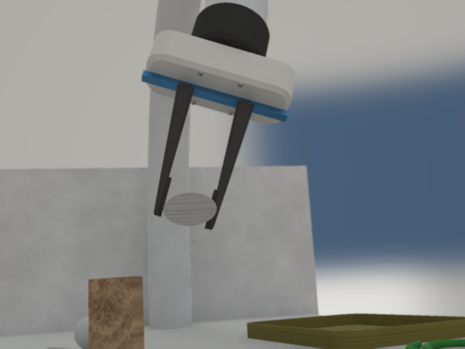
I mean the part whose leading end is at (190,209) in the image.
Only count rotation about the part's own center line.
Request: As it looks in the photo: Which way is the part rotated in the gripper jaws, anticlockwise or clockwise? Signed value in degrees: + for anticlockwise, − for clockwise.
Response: 17
